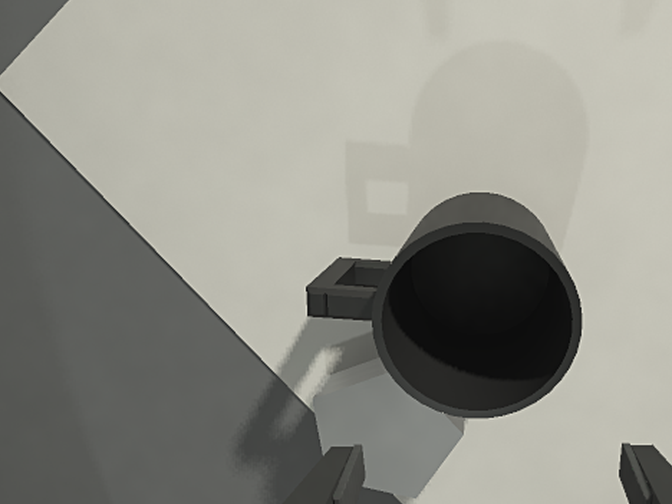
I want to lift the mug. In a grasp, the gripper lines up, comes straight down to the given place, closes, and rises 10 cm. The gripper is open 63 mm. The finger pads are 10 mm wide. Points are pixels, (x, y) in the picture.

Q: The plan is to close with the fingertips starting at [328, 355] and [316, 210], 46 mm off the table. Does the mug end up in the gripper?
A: Yes
